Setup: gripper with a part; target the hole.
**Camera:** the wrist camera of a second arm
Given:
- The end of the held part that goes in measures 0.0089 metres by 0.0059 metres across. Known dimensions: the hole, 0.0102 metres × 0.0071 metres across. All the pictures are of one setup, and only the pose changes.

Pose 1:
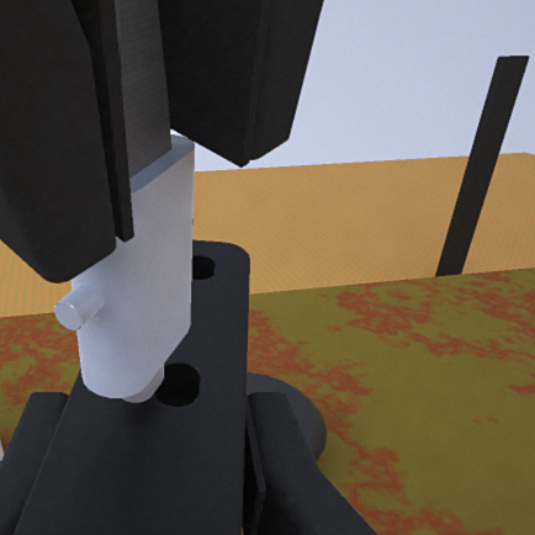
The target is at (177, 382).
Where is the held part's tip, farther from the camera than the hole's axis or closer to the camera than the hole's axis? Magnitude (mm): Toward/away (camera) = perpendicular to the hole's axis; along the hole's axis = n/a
3.0 mm closer
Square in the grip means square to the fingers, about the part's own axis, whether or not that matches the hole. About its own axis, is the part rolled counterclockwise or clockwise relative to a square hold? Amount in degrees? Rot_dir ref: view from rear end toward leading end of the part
21° counterclockwise
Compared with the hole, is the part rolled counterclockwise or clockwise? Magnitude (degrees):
19° clockwise
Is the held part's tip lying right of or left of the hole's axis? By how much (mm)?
5.9 mm left
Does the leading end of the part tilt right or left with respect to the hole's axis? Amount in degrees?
0°
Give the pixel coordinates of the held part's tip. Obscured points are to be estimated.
(140, 383)
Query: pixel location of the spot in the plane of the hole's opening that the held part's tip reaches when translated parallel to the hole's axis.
(141, 396)
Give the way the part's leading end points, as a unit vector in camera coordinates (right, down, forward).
[0.01, 0.78, 0.63]
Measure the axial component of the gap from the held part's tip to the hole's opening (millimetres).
2.8

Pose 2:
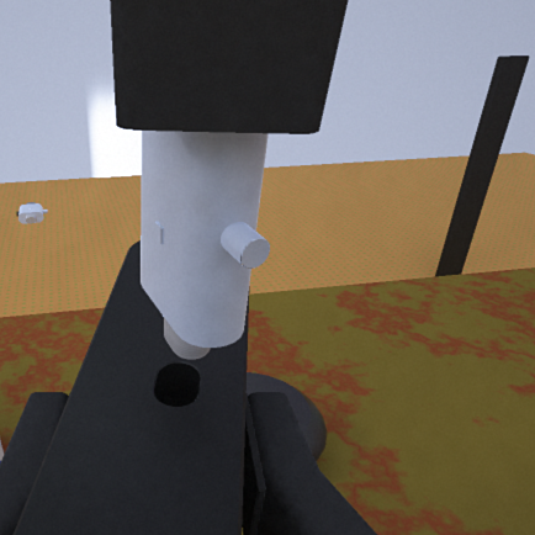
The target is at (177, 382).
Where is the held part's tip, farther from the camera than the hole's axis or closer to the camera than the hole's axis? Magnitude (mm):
1.1 mm farther
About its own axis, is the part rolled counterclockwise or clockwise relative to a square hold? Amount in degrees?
26° counterclockwise
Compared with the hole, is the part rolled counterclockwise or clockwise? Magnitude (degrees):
32° counterclockwise
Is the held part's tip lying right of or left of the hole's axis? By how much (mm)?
1.2 mm right
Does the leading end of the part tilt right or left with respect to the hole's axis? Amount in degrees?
1° left
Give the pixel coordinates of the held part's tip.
(186, 342)
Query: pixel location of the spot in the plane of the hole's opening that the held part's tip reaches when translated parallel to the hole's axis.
(185, 378)
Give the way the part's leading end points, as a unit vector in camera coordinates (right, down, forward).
[0.00, 0.79, 0.61]
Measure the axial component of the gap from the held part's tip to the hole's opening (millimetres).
7.7

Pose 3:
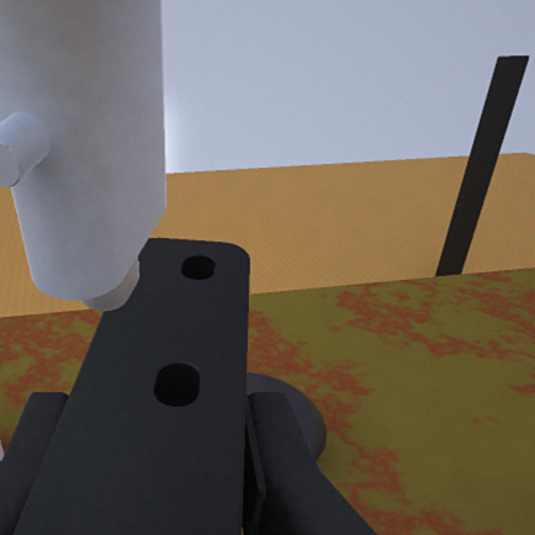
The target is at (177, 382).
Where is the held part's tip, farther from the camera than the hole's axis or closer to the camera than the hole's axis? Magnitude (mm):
8.7 mm closer
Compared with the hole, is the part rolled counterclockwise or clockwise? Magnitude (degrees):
10° clockwise
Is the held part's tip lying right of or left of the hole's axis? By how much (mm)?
9.0 mm left
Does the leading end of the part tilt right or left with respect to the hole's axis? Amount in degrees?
1° right
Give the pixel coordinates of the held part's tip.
(110, 287)
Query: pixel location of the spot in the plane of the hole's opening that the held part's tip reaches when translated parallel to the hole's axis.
(120, 425)
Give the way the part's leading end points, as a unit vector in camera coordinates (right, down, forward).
[0.03, 0.70, 0.71]
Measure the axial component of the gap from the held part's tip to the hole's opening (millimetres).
24.6

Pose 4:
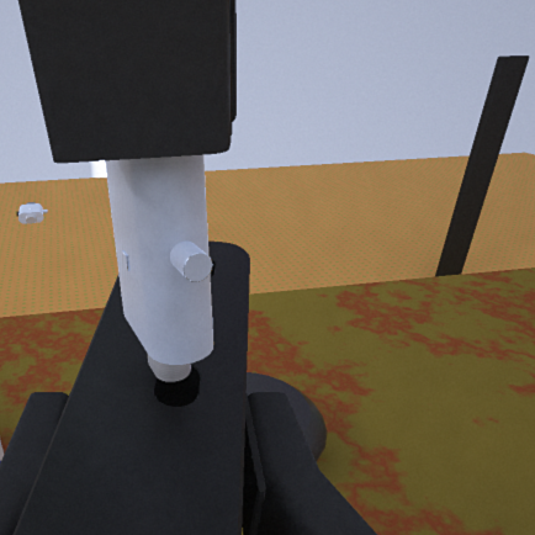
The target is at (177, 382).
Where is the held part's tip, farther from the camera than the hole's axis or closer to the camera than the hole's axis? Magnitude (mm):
1.0 mm farther
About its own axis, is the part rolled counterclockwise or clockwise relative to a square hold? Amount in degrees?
28° counterclockwise
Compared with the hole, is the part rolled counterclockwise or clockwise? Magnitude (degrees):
28° counterclockwise
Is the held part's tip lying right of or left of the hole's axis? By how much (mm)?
1.4 mm left
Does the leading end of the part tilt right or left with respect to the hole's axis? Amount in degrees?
5° right
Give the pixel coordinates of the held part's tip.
(169, 366)
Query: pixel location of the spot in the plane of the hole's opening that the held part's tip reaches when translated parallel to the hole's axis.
(169, 378)
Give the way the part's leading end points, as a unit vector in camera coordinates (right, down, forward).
[0.09, 0.86, 0.51]
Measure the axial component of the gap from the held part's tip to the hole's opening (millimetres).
2.6

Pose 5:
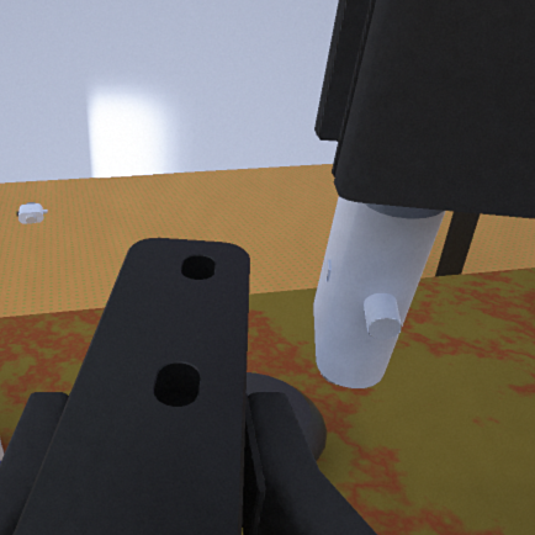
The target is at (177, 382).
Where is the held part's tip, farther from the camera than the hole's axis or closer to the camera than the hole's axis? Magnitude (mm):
10.1 mm farther
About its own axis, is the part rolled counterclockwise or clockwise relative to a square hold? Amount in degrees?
0°
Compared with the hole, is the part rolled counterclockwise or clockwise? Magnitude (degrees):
2° clockwise
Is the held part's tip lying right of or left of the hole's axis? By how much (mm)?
24.9 mm right
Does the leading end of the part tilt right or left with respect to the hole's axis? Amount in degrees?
1° right
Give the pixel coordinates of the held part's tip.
(337, 365)
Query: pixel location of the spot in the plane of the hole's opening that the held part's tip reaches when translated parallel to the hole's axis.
(336, 368)
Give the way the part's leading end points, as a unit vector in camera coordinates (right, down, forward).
[0.06, 0.71, 0.70]
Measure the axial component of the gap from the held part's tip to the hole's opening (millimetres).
0.6

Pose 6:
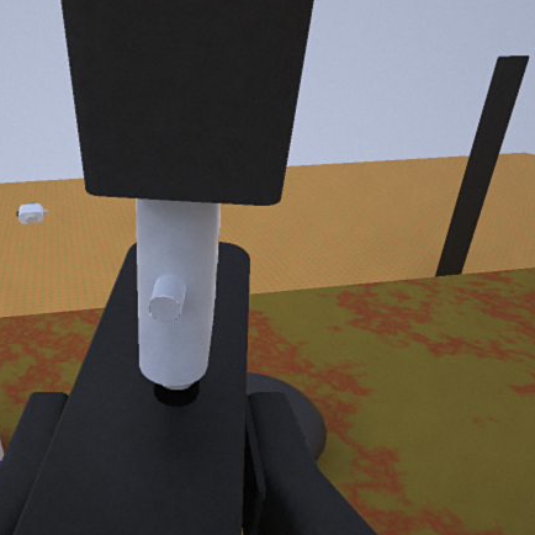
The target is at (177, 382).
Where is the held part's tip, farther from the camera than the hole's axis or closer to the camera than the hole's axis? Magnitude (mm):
0.0 mm
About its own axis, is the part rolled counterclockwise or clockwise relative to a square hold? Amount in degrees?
0°
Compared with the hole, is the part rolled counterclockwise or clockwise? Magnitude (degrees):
0°
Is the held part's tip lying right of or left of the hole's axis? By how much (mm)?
0.0 mm
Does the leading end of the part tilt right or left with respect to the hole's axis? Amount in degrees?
0°
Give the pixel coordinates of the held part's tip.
(177, 370)
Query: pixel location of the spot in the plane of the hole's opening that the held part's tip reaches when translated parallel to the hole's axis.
(177, 382)
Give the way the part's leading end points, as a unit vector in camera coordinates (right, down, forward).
[0.01, 0.78, 0.63]
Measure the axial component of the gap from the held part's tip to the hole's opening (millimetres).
2.6

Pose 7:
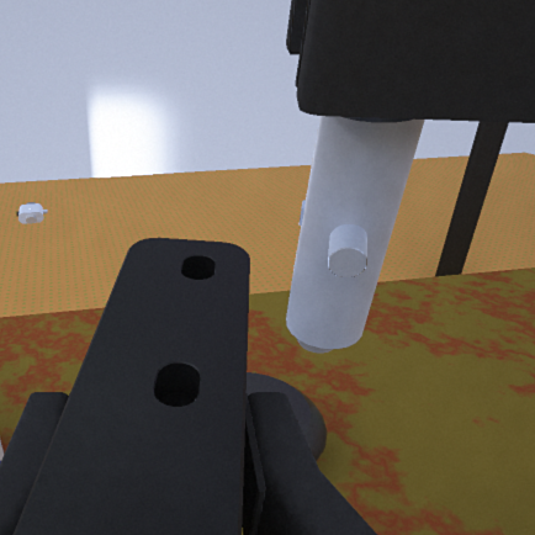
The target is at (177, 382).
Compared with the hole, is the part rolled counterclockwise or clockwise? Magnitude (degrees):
7° clockwise
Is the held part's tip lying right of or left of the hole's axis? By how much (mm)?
20.1 mm right
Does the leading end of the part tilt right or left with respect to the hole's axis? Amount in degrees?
2° right
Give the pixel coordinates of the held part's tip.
(317, 332)
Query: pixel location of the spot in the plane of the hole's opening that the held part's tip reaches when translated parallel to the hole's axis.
(304, 385)
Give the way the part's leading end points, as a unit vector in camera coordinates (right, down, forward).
[0.06, 0.73, 0.68]
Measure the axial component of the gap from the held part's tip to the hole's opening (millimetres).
10.8
